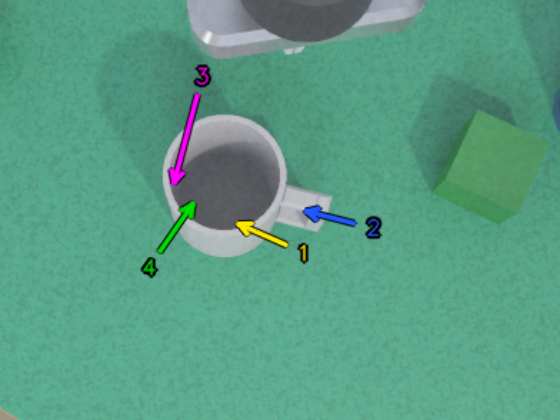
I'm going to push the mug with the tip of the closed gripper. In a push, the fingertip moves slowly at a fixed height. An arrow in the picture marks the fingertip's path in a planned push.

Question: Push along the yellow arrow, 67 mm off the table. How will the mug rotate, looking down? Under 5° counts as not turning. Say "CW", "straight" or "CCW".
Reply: CW
